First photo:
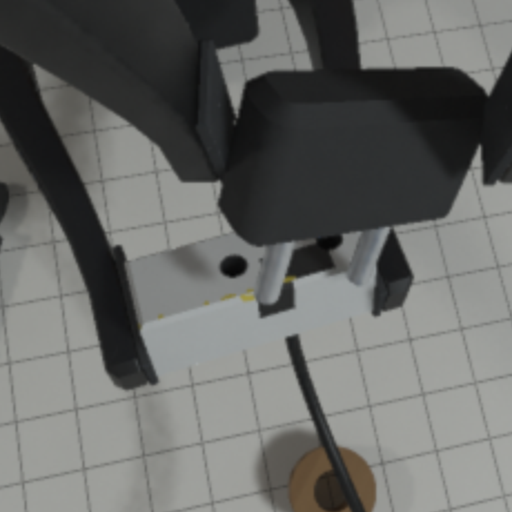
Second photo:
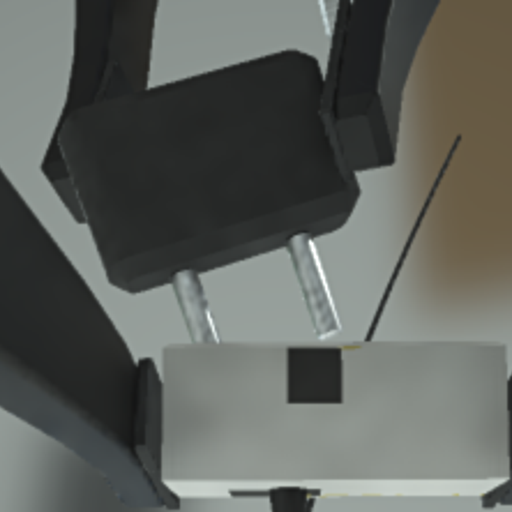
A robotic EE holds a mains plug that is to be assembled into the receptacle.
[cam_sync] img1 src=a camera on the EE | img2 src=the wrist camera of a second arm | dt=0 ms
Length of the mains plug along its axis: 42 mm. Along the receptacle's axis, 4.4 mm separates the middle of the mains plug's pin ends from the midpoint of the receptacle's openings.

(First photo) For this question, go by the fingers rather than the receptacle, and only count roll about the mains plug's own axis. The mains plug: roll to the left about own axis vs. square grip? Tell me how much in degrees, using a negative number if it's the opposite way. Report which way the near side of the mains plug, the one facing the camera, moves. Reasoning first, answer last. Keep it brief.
Across its leading end, its midline runs from [254, 299] to [365, 277]
Square in the fingers, that would run from [248, 275] to [375, 300]
So it's rolled about 29° to the right
Answer: -29
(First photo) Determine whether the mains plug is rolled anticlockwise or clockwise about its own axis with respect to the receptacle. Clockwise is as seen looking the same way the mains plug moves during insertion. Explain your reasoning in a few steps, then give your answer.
Across its leading end, its midline runs from [254, 299] to [365, 277]
Matched to the receptacle, that would run from [250, 292] to [369, 283]
So it's rolled about 8° anticlockwise
Answer: anticlockwise
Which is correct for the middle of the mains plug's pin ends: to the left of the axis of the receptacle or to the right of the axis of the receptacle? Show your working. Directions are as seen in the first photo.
Leading end at [312, 288], receptacle at [282, 252]
Gap along the axis ≈ 4.4 mm
Pushed straight in, it lands at [312, 301]
Its miss has a component of 28.0 px to the right
Scale that way ≈ 5.39 px/mm
Offset = 28.0 / 5.39 = 5.2 mm
Answer: right
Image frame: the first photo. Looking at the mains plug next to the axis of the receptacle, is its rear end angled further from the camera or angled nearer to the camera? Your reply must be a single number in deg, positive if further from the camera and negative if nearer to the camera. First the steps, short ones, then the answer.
Leading end at [312, 288]
30 mm back along its center line: [360, 148]
If it were straight, that would be at [309, 178]
The difference has a component of 36.0 px further from the camera
At about 5.0 px/mm, that's 36.0 / 5.0 = 7.2 mm
Its rear end leans asin(7.2 / 30) = 14° that way, so its leading end points nearer to the camera
Answer: 14
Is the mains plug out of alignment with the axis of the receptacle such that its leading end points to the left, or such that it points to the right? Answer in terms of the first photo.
left
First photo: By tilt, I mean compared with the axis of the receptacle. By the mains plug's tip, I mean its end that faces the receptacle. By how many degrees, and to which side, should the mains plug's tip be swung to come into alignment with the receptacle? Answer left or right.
16 degrees, right
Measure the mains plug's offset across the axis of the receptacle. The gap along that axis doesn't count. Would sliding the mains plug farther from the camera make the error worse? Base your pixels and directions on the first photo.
No
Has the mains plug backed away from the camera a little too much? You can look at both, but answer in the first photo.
No
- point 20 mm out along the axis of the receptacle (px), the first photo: [276, 184]
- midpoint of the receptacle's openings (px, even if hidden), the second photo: [287, 359]
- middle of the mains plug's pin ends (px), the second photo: [275, 355]
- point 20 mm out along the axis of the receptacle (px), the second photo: [287, 222]
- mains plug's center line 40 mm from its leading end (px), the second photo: [188, 103]
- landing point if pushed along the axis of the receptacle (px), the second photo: [275, 382]
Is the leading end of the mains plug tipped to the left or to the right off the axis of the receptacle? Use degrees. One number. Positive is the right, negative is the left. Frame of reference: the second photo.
19
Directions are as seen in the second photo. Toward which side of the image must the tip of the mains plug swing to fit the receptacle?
Left
